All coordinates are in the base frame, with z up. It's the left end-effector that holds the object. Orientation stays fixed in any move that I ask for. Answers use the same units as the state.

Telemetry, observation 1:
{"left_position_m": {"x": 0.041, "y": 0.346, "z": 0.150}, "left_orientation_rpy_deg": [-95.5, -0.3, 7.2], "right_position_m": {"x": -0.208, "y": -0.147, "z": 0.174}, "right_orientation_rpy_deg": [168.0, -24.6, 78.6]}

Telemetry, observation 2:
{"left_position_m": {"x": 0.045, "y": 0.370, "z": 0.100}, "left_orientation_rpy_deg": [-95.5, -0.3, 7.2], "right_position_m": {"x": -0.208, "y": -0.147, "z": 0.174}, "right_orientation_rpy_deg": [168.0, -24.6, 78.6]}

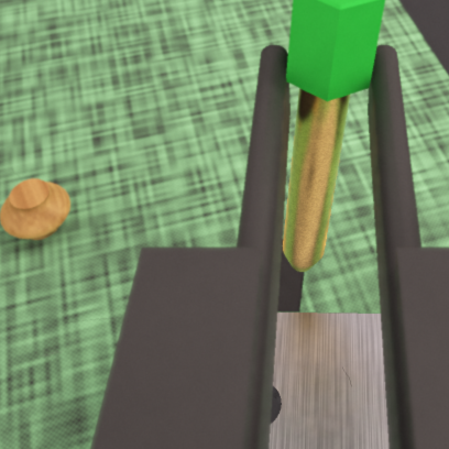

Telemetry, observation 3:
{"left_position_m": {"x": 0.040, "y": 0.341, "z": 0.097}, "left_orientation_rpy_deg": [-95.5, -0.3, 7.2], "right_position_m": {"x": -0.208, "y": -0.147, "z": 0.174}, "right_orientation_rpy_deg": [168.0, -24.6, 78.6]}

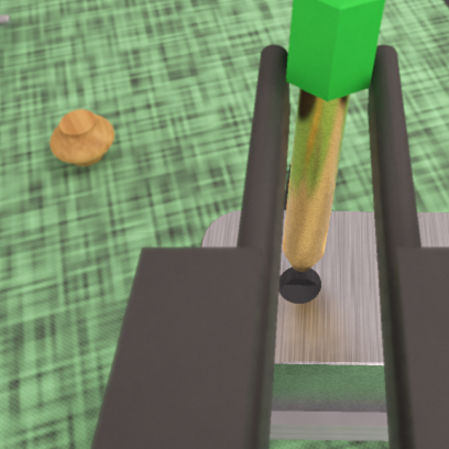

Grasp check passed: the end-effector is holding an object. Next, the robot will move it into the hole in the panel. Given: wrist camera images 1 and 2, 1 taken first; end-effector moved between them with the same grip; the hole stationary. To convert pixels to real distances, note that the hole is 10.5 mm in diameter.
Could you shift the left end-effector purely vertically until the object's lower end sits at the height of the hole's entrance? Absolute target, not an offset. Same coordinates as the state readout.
{"x": 0.040, "y": 0.341, "z": 0.091}
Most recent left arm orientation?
[-95.5, -0.3, 7.2]
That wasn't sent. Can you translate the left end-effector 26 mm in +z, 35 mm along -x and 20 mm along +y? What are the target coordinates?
{"x": 0.005, "y": 0.361, "z": 0.123}
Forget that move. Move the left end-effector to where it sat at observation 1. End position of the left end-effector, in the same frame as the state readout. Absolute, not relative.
{"x": 0.041, "y": 0.346, "z": 0.150}
